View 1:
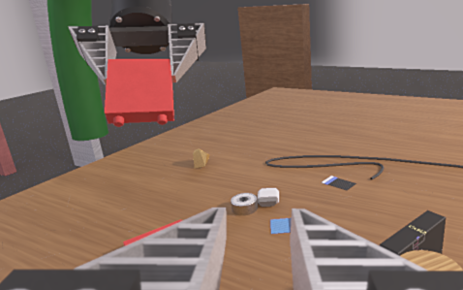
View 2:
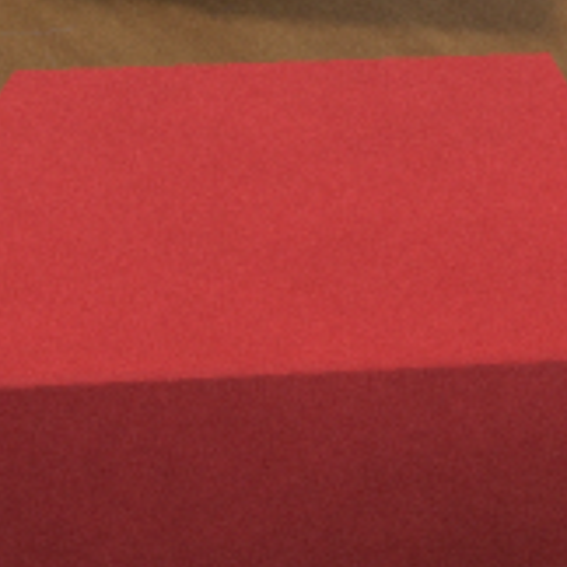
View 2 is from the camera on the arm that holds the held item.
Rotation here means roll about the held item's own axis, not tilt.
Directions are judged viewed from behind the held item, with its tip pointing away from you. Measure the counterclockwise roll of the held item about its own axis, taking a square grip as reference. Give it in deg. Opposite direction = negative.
4
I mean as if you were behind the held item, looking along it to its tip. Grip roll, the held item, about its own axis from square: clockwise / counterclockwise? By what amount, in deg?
4° counterclockwise
